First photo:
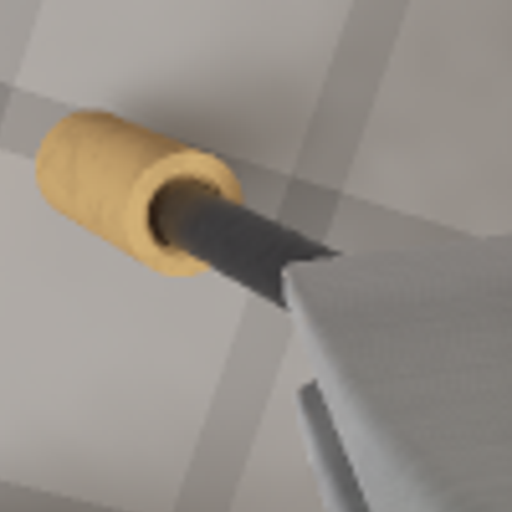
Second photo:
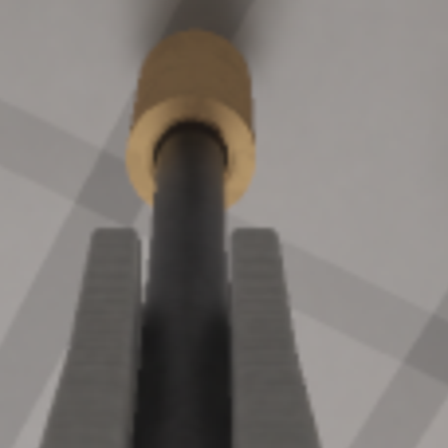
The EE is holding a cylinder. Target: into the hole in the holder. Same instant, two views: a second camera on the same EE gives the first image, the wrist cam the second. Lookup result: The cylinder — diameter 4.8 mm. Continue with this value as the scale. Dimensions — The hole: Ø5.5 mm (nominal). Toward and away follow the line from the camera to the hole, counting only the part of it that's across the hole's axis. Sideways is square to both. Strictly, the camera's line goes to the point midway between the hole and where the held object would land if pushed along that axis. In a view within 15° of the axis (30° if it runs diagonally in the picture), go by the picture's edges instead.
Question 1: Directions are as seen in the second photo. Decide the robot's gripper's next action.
It's lined up and straight, so slide it straight in.
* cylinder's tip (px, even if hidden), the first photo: [186, 215]
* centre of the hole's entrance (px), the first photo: [185, 214]
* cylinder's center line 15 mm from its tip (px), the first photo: [283, 266]
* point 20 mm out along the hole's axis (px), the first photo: [319, 283]
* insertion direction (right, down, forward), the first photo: [-0.26, -0.15, 0.95]
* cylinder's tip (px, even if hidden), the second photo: [190, 159]
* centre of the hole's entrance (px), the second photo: [190, 158]
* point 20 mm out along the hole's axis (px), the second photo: [185, 260]
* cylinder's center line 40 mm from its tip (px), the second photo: [183, 406]
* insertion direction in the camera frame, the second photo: [0.01, -0.39, 0.92]
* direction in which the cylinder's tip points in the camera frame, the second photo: [0.00, -0.39, 0.92]
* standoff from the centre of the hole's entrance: 0.2 mm
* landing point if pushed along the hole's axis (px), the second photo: [190, 159]
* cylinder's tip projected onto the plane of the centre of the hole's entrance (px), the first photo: [185, 214]
